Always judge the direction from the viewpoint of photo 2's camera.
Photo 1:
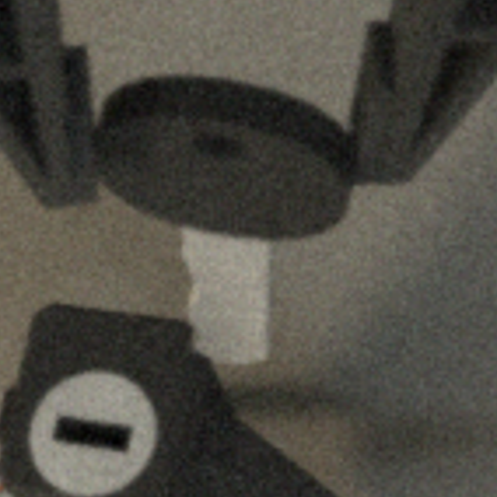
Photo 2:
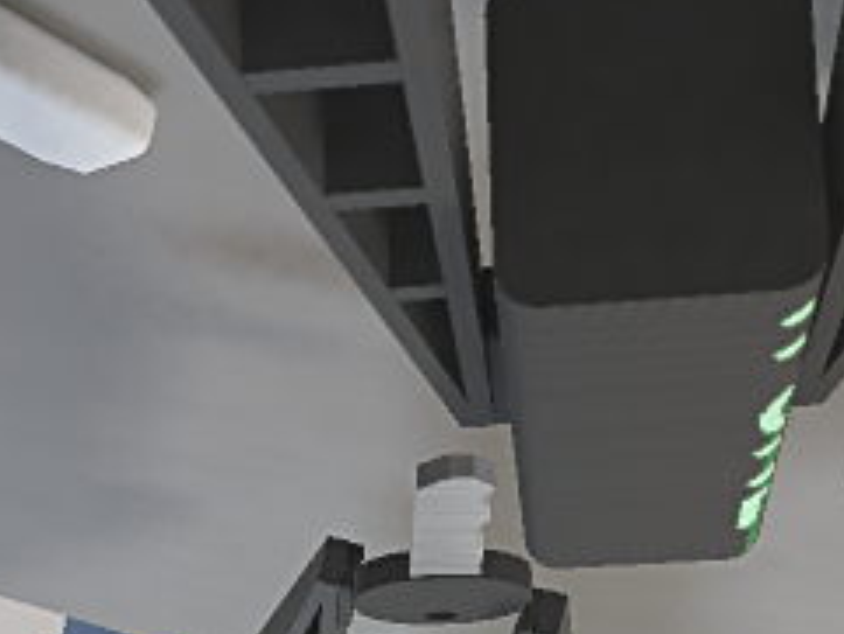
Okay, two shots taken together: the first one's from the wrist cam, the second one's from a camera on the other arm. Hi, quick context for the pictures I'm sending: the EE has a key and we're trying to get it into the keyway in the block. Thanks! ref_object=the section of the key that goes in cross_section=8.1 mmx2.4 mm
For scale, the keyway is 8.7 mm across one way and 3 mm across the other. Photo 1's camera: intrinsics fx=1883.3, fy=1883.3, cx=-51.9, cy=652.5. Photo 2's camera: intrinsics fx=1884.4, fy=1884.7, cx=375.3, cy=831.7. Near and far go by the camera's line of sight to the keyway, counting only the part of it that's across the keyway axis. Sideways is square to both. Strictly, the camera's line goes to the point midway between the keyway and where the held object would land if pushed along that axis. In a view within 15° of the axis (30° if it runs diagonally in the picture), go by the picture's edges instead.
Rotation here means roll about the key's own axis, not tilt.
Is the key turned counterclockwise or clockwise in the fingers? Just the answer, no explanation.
counterclockwise

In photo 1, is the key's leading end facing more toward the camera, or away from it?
away

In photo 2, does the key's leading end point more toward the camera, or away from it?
toward
